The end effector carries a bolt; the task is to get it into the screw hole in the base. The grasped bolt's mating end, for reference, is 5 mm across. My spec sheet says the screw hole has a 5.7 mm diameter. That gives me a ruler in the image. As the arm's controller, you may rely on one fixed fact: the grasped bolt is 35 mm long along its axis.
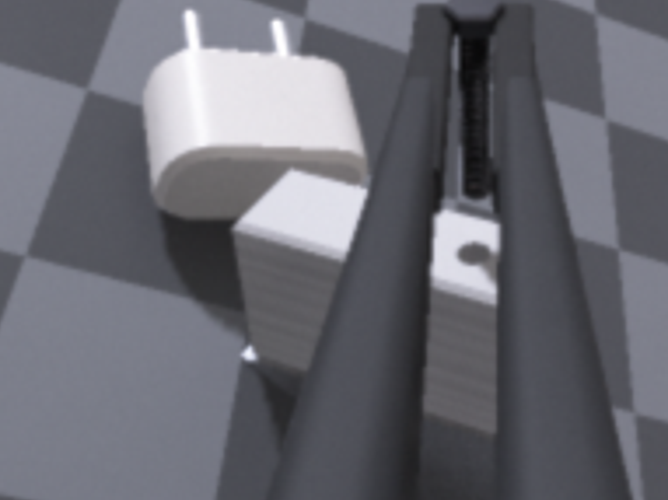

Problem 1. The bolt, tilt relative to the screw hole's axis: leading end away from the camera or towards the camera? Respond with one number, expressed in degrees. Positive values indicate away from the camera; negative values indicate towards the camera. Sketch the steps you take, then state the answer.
Leading end at (476, 191)
30 mm back along its center line: (473, 31)
If it were straight, that would be at (468, 25)
The difference has a component of 6.6 px towards the camera
At about 3.34 px/mm, that's 6.6 / 3.34 = 2.0 mm
Its rear end leans asin(2.0 / 30) = 4° that way, so its leading end points away from the camera
=> 4

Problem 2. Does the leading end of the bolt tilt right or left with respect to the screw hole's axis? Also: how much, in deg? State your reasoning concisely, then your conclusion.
Leading end at (476, 191)
30 mm back along its center line: (473, 31)
If it were straight, that would be at (468, 25)
The difference has a component of 5.1 px right
At about 6.87 px/mm, that's 5.1 / 6.87 = 0.7 mm
Its rear end leans asin(0.7 / 30) = 1° that way, so its leading end points left
=> Left, 1°
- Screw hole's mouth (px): (473, 253)
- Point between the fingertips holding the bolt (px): (474, 23)
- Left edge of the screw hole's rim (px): (455, 254)
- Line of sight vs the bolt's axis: 49°
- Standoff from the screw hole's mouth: 10.1 mm
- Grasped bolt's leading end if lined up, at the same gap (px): (470, 202)
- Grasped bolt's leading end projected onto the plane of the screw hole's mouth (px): (478, 241)
